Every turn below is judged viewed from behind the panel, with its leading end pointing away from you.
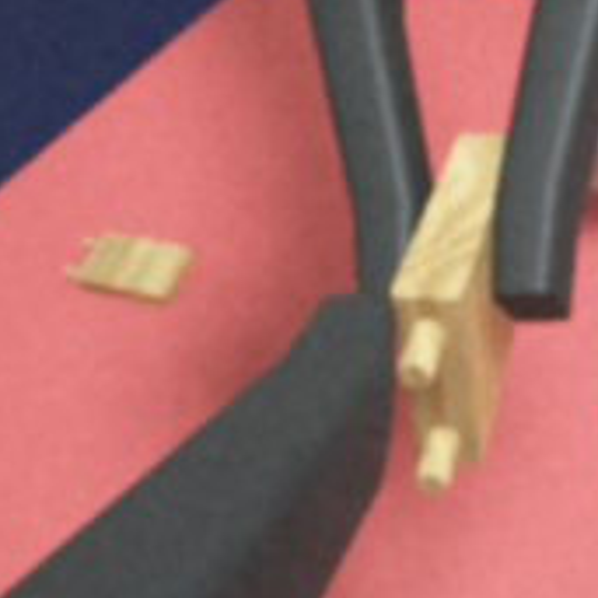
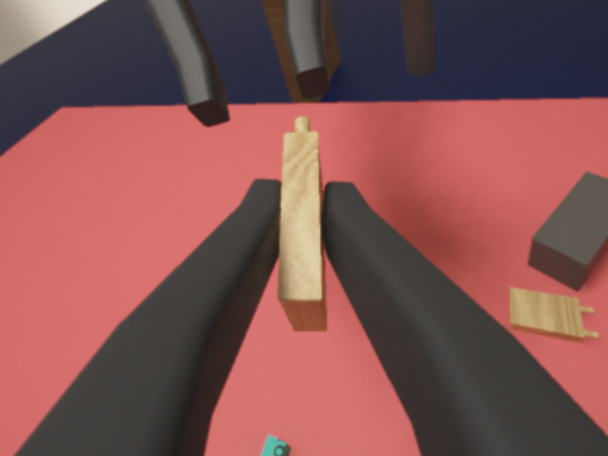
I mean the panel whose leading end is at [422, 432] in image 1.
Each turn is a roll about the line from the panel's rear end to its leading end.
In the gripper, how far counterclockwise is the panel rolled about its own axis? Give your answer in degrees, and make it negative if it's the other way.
8

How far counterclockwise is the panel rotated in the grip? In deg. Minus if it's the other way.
8
